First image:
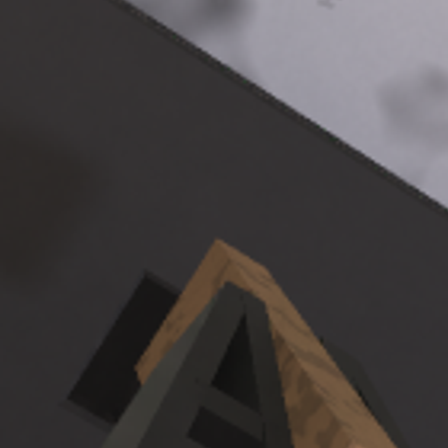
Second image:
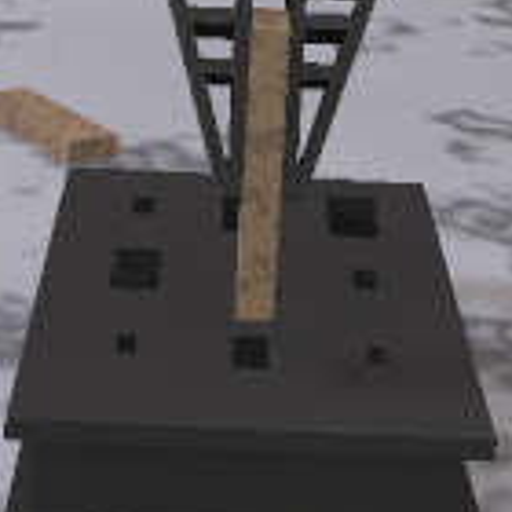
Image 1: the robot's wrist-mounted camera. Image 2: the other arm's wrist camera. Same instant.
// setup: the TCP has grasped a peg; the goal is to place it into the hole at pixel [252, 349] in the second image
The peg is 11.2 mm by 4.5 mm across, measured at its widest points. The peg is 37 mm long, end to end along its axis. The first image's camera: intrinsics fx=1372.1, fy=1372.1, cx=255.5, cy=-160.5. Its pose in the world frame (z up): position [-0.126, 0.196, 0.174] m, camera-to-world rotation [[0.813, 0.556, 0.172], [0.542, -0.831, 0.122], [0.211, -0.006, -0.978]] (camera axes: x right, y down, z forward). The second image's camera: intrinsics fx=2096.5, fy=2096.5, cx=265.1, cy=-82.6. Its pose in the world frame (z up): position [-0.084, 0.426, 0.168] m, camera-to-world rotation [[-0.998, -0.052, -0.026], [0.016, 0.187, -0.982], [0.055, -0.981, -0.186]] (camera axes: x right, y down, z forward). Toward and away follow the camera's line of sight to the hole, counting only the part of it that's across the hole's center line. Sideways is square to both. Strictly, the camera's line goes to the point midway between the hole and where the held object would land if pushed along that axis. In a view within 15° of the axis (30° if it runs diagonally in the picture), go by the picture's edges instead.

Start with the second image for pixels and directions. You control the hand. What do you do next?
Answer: Move the peg 0.7 cm away from the camera. Then slide it straight in.
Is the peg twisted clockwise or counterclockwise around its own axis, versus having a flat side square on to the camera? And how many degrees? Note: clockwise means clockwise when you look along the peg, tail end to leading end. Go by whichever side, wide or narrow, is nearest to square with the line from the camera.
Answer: 2° counterclockwise
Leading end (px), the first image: (201,317)
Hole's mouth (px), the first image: (130,353)
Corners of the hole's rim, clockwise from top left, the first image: (145,277), (193,307), (116,430), (67,401)
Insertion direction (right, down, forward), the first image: [-0.21, 0.01, 0.98]
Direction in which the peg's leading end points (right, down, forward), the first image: [-0.21, 0.01, 0.98]
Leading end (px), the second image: (254,303)
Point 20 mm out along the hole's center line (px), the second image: (260,202)
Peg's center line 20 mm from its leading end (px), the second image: (262,150)
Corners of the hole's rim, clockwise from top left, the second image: (233,331), (270,333), (271,367), (233,366)
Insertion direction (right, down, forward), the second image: [-0.06, 0.98, 0.19]
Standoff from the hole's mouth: 0.9 cm
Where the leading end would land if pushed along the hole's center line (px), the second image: (250,371)
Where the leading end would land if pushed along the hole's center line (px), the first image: (182,280)
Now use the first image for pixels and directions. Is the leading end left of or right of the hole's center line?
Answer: Right
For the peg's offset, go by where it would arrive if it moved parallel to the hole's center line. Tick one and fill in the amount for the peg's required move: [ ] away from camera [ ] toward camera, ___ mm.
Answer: Away from camera, 4 mm
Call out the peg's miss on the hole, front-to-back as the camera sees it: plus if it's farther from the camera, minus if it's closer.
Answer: -4 mm
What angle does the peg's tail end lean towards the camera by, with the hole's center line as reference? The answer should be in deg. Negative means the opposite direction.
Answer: 0
